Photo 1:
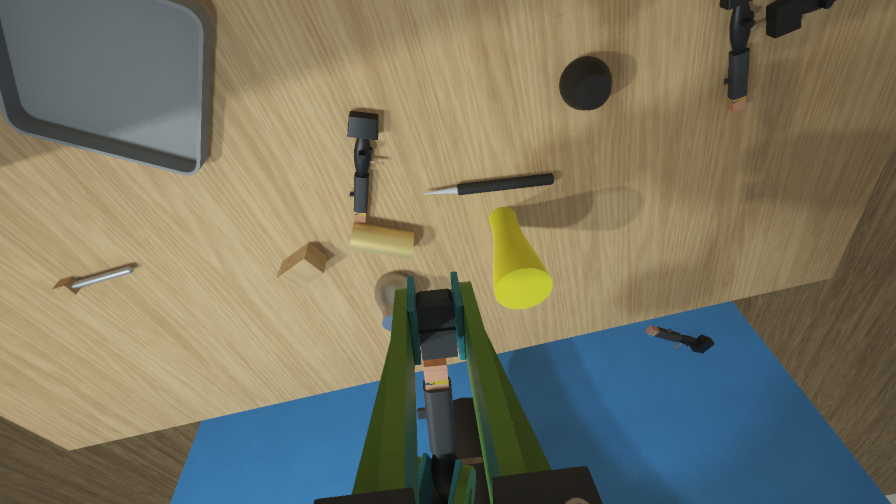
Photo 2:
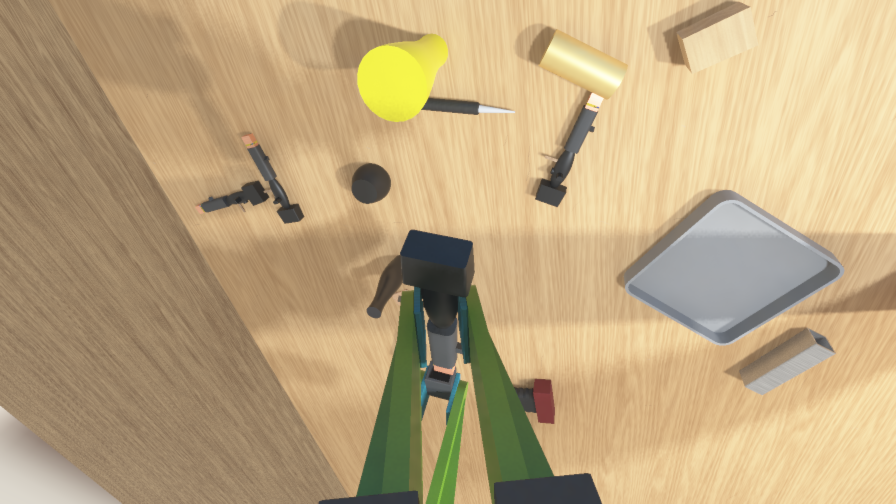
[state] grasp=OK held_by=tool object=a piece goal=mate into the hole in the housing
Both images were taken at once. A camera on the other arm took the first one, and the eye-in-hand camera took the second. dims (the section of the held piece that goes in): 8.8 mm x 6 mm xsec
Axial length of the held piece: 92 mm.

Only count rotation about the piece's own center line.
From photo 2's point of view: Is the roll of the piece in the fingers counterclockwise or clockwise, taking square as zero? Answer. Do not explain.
Clockwise

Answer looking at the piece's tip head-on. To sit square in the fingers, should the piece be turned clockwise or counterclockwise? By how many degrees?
Clockwise, 20.1°

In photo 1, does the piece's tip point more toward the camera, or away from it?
Toward
